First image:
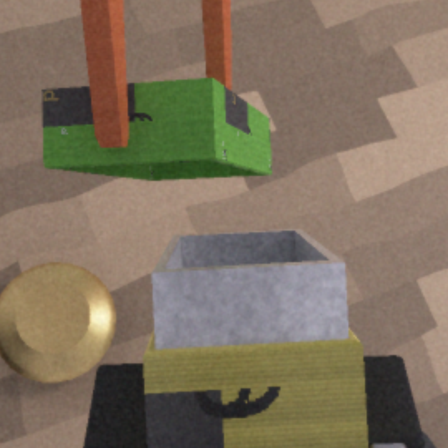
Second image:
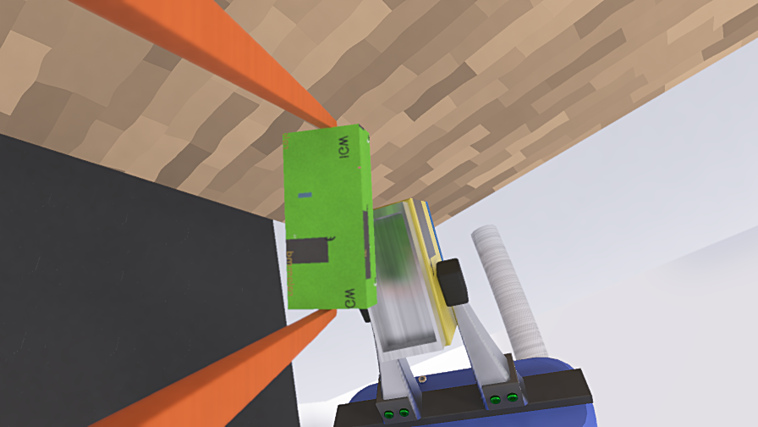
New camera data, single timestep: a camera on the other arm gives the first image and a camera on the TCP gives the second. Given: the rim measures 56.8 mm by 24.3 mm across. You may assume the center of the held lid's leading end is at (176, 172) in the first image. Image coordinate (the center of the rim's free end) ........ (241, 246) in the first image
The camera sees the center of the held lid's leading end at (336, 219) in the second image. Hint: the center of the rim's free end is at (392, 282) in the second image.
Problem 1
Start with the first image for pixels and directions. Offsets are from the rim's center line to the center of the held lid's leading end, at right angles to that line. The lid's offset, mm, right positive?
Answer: -10.6 mm

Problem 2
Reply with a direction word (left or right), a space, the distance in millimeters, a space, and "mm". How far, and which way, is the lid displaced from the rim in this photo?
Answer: left 10.6 mm

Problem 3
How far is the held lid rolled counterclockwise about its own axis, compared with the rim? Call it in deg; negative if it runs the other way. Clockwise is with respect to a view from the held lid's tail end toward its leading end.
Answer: -12

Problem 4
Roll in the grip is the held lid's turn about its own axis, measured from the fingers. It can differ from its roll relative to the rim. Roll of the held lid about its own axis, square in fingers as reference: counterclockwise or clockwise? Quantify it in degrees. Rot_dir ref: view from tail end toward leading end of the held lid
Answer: counterclockwise, 4 degrees

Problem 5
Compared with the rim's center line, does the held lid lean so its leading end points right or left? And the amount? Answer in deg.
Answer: left, 1 degree

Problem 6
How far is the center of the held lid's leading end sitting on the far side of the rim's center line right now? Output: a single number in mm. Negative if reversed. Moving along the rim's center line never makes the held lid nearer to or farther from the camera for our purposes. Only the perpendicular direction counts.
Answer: 27.9

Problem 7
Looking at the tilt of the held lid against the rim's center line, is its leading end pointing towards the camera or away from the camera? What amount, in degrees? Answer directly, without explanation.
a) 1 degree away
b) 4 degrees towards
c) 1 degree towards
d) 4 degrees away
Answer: b

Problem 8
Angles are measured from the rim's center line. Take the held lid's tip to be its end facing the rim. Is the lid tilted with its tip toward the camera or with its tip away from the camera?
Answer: It's tilted 4° with its tip toward the camera.

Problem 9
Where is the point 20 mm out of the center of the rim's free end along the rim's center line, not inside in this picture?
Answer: (235, 119)

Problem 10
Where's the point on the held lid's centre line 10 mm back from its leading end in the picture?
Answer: (174, 120)

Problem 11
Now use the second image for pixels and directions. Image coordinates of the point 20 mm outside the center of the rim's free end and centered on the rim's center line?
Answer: (378, 291)

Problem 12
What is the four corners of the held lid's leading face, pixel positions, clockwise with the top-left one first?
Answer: (298, 142), (369, 133), (377, 303), (303, 304)

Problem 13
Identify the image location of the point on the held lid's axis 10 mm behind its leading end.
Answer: (326, 218)

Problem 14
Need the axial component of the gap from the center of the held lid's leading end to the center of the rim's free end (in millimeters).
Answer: 11.9 mm

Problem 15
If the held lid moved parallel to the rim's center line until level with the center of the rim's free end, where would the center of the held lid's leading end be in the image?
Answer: (347, 219)

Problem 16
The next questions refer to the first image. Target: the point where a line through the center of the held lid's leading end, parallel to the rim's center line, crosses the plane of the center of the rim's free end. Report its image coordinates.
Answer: (179, 235)

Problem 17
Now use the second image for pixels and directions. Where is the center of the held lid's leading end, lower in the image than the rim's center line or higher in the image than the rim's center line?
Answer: higher

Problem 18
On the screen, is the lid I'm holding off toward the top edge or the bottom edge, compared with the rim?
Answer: top
